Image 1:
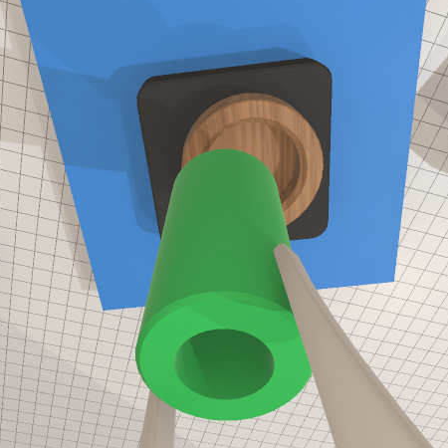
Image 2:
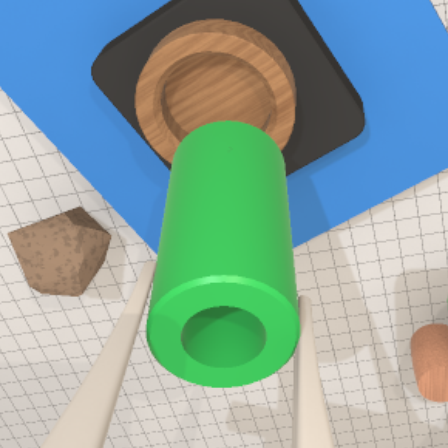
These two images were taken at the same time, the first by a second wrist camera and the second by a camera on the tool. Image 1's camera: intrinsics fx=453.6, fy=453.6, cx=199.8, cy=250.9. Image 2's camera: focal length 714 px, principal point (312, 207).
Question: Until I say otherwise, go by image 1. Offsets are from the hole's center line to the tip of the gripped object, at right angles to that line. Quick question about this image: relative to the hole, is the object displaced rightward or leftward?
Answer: It's displaced leftward.
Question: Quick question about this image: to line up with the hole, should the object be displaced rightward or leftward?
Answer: It should be displaced rightward.
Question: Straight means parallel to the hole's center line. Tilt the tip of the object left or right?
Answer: Left
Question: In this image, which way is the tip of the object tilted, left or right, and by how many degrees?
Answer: Right, 4 degrees
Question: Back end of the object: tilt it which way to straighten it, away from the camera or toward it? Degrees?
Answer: Toward the camera, 2°
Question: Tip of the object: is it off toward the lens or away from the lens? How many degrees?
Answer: Toward the lens, 2°
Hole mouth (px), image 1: (252, 173)
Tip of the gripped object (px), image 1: (224, 199)
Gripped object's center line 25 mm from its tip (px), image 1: (224, 243)
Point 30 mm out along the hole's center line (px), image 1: (264, 209)
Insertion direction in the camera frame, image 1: [-0.01, -0.49, 0.87]
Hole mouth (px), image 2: (215, 110)
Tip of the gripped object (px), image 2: (228, 171)
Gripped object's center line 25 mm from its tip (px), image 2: (227, 222)
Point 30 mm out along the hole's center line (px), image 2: (202, 159)
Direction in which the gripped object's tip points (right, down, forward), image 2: [-0.08, -0.56, 0.82]
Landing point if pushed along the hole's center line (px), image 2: (235, 137)
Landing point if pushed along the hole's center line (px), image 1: (221, 176)
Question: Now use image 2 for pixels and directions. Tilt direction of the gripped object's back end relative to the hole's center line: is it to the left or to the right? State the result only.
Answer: Right
